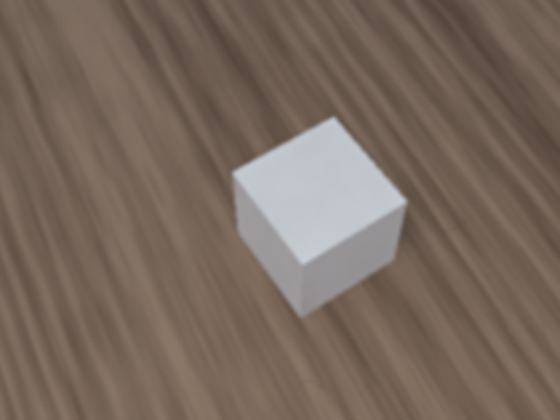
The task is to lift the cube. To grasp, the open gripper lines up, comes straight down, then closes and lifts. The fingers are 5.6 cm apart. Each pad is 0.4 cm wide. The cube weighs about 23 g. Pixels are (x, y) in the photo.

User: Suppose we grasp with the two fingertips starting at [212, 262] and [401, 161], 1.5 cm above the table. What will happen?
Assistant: It's held firmly, and lifts cleanly.
